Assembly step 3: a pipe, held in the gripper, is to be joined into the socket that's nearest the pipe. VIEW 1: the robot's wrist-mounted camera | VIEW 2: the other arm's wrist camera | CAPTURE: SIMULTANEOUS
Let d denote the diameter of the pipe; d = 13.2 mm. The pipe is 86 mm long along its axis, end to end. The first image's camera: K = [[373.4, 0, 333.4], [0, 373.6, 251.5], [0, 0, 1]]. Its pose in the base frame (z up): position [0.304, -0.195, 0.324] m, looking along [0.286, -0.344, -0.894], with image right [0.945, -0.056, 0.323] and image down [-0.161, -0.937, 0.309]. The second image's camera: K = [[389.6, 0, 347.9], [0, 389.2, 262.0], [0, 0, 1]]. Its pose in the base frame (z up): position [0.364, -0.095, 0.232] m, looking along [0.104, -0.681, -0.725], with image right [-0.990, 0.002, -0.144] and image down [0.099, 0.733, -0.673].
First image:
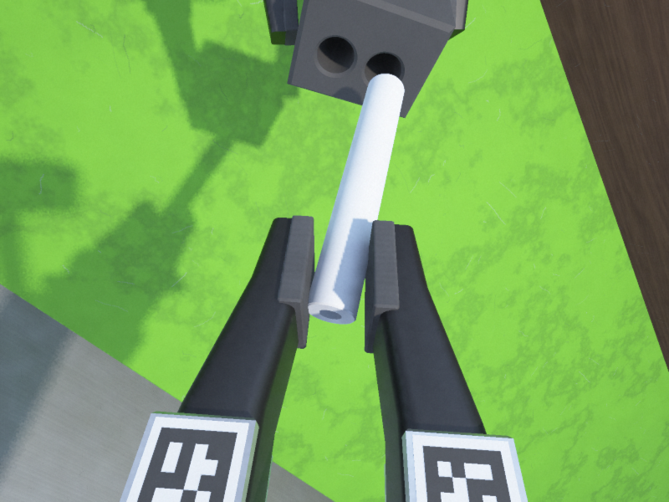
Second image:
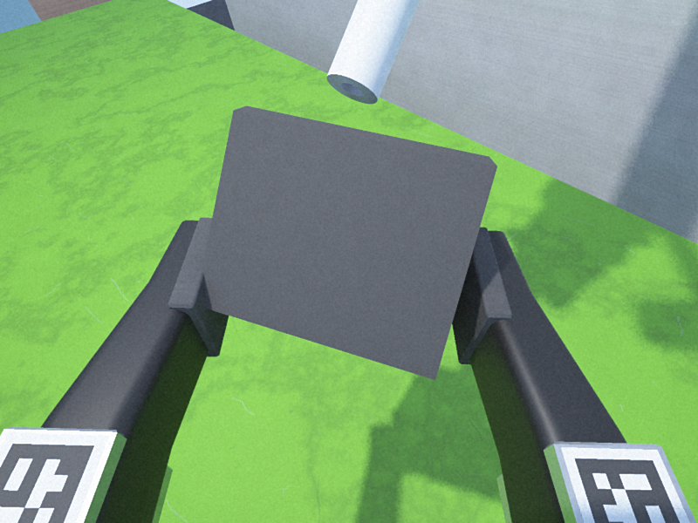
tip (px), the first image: [385, 90]
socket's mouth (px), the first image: [382, 72]
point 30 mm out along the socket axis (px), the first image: [383, 125]
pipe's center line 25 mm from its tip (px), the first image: [373, 140]
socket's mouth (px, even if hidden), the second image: [342, 143]
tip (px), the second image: [352, 89]
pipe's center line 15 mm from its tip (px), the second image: [377, 29]
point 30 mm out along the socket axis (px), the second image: [372, 16]
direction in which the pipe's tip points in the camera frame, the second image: [-0.39, 0.92, 0.07]
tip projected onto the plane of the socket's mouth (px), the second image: [339, 142]
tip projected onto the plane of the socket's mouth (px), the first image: [385, 69]
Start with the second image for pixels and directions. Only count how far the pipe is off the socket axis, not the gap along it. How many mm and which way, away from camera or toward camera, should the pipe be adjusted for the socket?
1 mm away from the camera.
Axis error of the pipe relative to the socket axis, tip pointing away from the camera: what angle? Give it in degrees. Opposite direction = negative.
-3
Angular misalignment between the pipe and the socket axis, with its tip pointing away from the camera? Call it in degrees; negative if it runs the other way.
-3
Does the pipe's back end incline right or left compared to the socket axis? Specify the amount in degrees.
9 degrees right
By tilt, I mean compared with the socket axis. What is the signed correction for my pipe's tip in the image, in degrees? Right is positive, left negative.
9°
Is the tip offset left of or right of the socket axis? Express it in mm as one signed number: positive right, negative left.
-1
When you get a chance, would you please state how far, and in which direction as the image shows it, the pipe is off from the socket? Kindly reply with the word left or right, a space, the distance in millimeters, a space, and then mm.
left 1 mm
